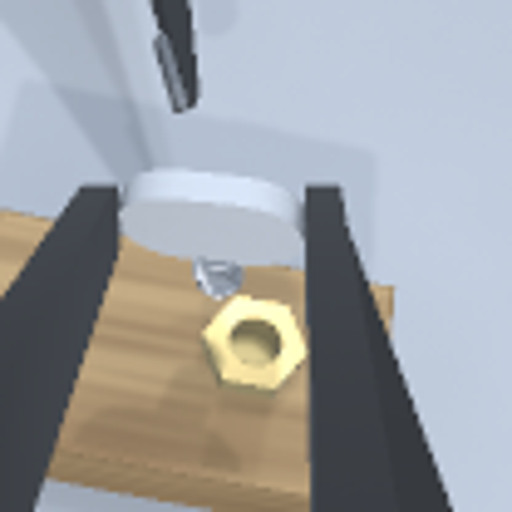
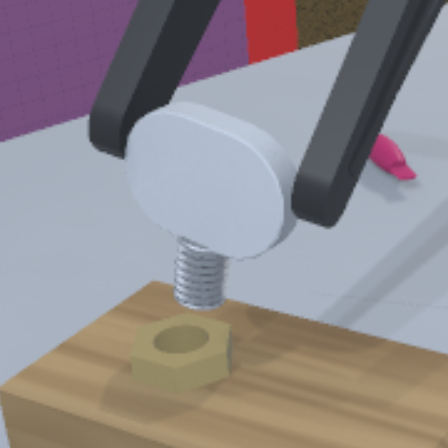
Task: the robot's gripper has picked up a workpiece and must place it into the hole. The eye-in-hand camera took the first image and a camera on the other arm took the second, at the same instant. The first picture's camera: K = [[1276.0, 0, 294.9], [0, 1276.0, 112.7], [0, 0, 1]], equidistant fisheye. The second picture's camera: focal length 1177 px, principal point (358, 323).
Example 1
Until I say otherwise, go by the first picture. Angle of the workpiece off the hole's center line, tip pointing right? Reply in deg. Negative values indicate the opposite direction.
10
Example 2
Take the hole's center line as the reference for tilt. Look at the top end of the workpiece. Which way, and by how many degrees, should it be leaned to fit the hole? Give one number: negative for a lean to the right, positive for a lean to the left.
-10°
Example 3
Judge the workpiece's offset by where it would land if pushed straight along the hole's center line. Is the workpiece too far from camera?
Yes
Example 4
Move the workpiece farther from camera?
No
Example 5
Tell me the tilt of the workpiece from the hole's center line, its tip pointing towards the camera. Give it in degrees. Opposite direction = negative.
-4
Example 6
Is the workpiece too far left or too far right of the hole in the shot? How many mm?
Left, 9.1 mm
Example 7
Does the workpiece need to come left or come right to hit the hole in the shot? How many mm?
Right, 9.1 mm
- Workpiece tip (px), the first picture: (219, 275)
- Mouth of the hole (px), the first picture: (255, 341)
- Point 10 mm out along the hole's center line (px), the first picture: (266, 317)
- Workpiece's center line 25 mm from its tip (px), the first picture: (210, 198)
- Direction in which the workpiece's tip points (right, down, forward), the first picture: [0.00, 0.54, 0.84]
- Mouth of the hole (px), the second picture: (181, 339)
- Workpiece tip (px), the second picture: (199, 296)
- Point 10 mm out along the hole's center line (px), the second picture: (174, 283)
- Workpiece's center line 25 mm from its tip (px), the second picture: (214, 142)
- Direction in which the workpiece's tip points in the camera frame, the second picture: [-0.15, 0.83, 0.54]
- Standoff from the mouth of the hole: 11.9 mm
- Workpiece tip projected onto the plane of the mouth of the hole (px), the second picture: (207, 365)
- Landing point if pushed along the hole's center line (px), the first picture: (209, 306)
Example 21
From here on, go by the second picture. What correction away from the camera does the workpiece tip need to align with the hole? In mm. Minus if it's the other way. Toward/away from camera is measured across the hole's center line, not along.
8.9
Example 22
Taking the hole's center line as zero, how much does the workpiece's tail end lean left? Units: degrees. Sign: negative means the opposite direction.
-10
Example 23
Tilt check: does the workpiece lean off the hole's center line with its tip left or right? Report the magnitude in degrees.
Left, 10°
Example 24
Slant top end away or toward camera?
away
